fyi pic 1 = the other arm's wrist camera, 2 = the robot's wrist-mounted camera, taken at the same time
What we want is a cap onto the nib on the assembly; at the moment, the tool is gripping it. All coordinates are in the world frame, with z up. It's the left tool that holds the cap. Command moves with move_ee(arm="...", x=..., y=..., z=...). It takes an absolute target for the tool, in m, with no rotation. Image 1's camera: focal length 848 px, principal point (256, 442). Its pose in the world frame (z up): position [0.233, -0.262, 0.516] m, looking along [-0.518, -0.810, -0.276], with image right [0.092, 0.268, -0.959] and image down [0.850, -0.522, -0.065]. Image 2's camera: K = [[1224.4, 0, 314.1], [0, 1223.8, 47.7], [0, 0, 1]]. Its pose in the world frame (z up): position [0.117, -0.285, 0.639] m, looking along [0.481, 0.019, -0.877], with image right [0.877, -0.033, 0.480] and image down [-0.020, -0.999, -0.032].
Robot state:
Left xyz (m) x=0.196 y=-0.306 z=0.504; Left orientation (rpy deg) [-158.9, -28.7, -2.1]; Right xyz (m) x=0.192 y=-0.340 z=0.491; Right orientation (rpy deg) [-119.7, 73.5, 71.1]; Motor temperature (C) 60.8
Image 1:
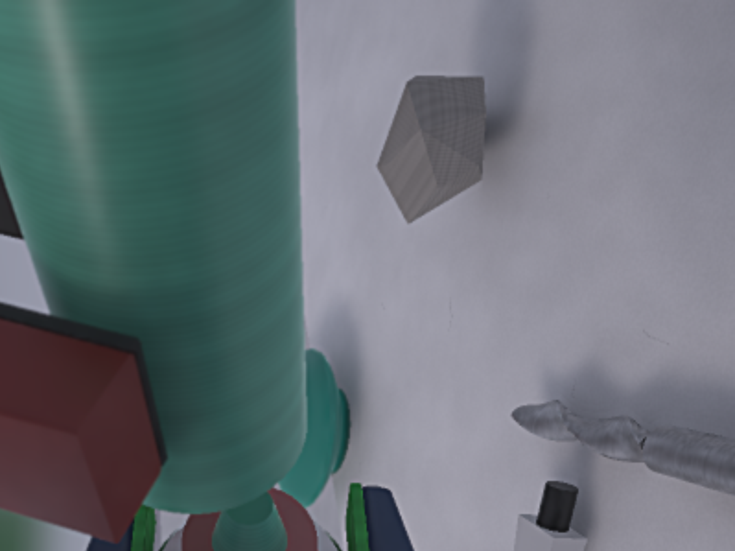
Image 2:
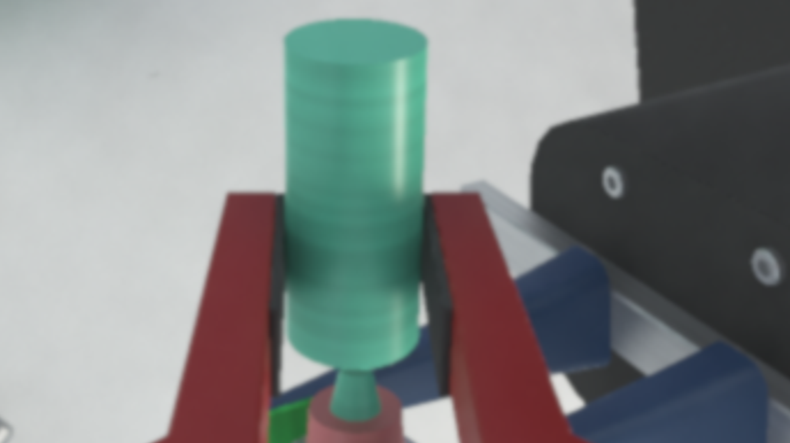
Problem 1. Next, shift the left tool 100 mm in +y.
move_ee(arm="left", x=0.196, y=-0.206, z=0.504)

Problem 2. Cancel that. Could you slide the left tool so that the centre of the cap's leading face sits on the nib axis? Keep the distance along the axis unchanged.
move_ee(arm="left", x=0.199, y=-0.305, z=0.501)
